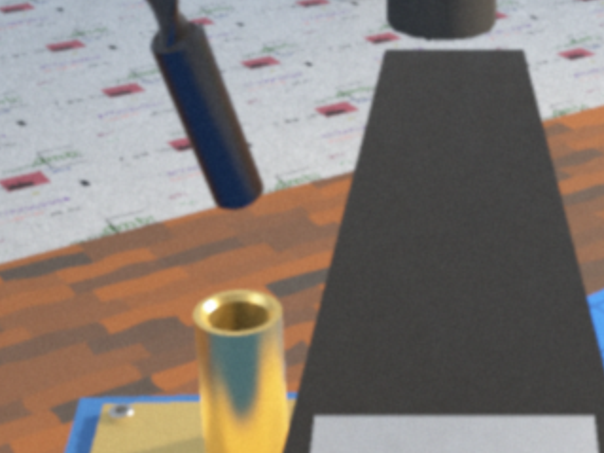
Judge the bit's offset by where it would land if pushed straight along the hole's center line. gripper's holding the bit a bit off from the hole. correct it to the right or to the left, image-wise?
to the left
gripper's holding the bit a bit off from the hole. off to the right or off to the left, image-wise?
to the right
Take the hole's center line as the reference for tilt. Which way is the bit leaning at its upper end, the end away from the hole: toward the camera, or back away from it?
Toward the camera
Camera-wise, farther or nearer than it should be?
Nearer
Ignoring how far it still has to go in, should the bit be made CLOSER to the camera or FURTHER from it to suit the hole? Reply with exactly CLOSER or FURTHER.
FURTHER
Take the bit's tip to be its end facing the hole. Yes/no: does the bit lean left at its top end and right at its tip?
yes
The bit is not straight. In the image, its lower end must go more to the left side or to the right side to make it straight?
left
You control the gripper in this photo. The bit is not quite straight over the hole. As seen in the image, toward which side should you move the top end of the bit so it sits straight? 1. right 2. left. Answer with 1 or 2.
1
